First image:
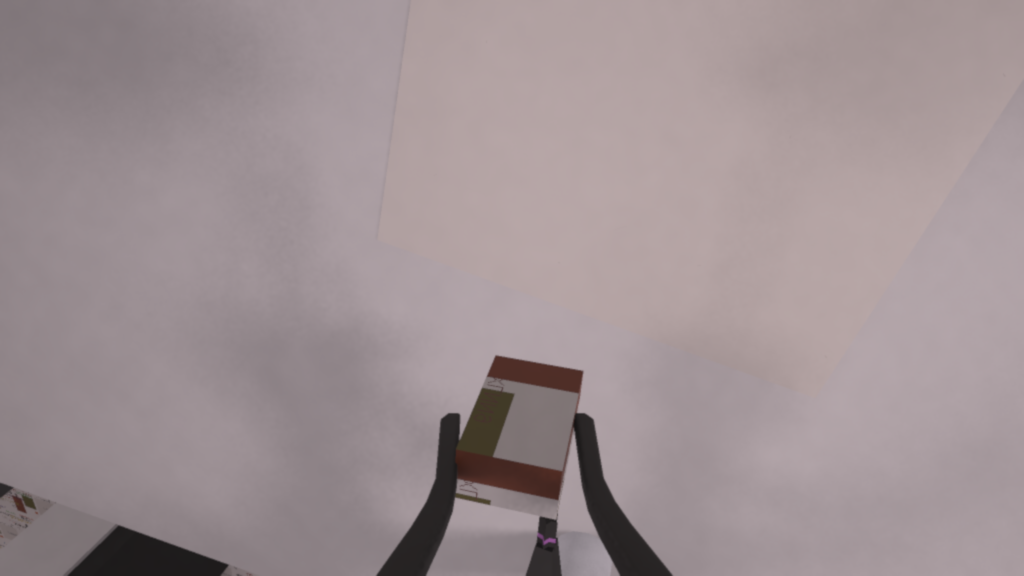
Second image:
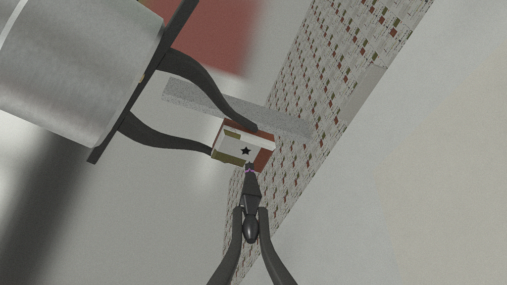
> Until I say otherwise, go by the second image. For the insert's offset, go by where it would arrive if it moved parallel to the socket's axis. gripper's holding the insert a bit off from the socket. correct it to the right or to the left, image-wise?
to the left

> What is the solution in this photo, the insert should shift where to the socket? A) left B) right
A

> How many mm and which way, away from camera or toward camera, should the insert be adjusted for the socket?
5 mm away from the camera.

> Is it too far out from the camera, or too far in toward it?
Too far in toward the camera, 5 mm.

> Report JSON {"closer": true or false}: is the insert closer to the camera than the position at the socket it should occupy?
{"closer": true}

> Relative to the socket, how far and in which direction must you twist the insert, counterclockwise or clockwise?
Twist it 9.5° clockwise.

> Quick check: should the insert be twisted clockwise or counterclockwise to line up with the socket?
clockwise
